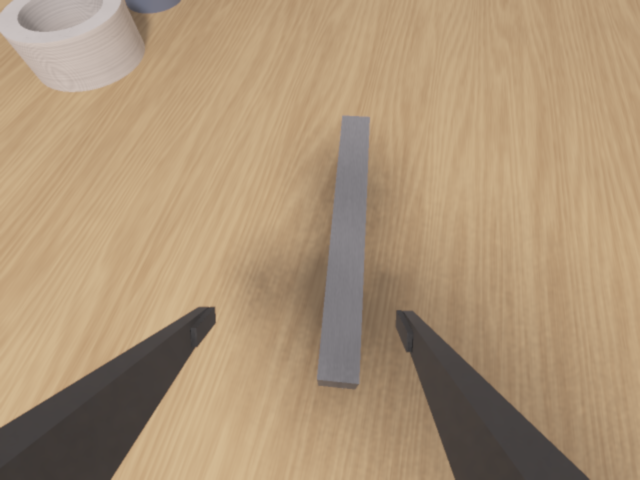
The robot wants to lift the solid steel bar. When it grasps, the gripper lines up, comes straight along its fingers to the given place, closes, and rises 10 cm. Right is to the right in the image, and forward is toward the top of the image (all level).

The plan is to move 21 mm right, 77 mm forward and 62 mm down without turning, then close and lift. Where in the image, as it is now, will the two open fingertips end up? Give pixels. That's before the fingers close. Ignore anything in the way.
(290, 229) and (399, 230)

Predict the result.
It's held firmly, and lifts cleanly.
